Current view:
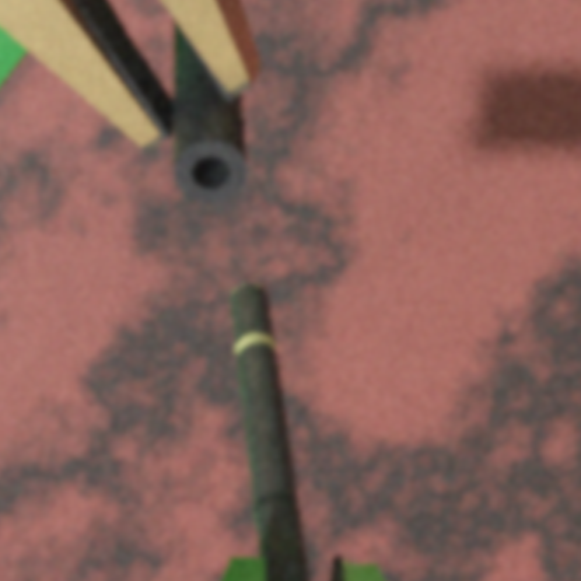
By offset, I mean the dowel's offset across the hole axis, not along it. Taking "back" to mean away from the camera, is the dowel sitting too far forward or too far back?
too far back
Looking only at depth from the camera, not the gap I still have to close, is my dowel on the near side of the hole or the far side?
It's on the far side.
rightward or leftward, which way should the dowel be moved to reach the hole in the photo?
leftward
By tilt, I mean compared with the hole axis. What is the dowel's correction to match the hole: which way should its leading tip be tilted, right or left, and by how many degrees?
Right, 2 degrees
